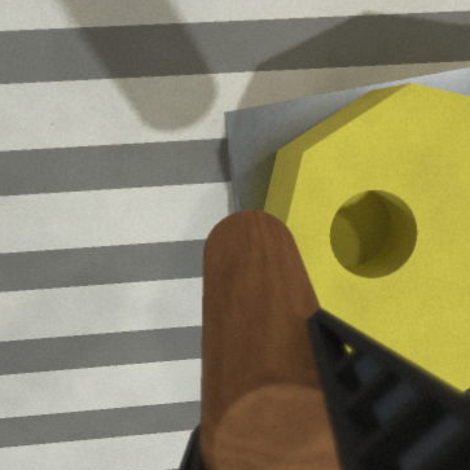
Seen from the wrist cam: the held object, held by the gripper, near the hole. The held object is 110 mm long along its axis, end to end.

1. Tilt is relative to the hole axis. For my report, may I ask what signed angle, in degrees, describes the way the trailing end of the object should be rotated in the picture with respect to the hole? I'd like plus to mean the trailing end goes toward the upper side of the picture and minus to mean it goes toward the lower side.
+8°
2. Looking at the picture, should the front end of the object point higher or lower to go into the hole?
lower
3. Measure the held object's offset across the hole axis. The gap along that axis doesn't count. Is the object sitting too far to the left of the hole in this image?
Yes
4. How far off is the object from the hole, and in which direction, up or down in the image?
3 mm down
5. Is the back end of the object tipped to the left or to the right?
left
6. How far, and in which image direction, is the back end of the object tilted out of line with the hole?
6° to the left
